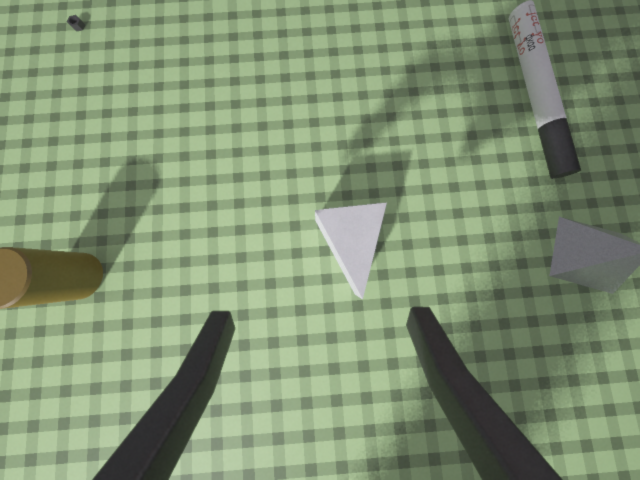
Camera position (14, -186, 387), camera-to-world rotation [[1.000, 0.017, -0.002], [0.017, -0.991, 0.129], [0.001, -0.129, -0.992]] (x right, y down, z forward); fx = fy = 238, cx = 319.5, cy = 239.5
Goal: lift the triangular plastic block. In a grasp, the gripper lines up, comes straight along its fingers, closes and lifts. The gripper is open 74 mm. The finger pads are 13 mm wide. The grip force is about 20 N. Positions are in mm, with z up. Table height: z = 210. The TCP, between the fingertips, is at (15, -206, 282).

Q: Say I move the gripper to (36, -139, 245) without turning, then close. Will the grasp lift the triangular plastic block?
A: No.

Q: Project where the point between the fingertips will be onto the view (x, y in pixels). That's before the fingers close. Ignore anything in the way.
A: (356, 193)

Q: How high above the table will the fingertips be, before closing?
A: 35 mm

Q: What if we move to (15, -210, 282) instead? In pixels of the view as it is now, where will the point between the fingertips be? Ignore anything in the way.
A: (320, 328)

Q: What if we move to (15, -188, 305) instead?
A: (321, 277)
